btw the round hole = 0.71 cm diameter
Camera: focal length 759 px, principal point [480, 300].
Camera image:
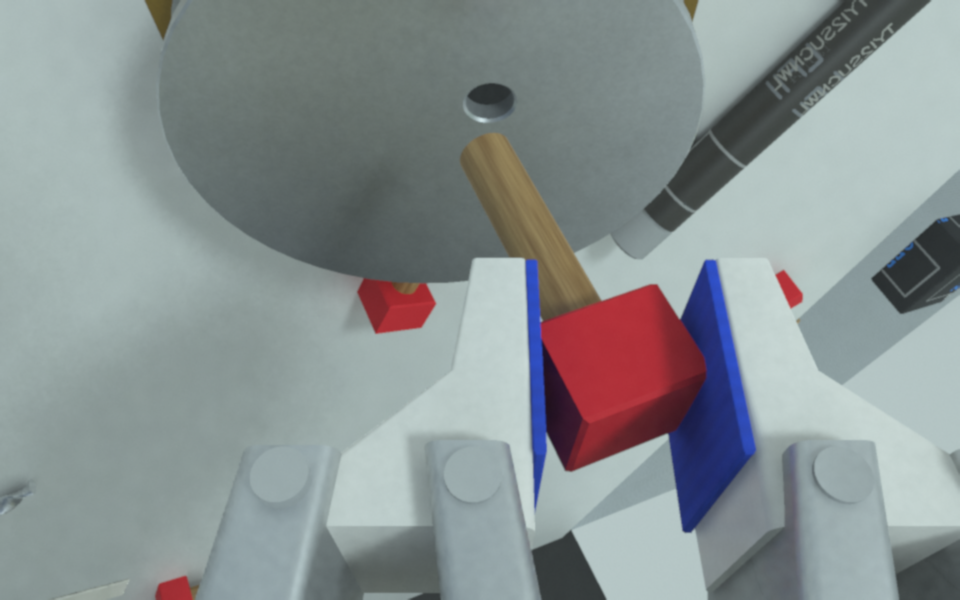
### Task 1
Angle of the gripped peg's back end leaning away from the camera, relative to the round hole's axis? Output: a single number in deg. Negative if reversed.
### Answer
-1

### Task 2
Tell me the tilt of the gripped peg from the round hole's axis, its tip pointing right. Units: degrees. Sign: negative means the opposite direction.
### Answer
-19

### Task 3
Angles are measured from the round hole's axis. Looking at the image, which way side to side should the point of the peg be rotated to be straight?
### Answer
Right

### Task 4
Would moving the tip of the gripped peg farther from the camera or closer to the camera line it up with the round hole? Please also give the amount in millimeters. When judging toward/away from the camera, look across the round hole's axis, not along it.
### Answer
Farther, 6.1 mm

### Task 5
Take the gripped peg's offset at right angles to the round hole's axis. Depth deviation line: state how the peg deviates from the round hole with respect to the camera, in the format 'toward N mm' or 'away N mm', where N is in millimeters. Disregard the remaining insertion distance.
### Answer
toward 6.1 mm
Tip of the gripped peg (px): [484, 153]
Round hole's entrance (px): [490, 103]
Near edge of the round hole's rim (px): [488, 85]
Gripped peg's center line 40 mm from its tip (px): [633, 420]
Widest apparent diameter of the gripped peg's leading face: 54 px
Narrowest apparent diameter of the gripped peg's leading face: 34 px
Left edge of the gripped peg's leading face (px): [459, 162]
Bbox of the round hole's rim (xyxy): [465, 85, 514, 120]
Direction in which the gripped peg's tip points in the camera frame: [-0.38, -0.78, 0.49]
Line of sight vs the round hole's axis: 46 deg
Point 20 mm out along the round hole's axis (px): [500, 214]
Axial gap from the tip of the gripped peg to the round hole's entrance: 14.5 mm
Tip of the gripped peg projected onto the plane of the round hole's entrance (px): [477, 73]
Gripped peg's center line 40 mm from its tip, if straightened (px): [510, 452]
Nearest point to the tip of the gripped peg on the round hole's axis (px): [497, 181]
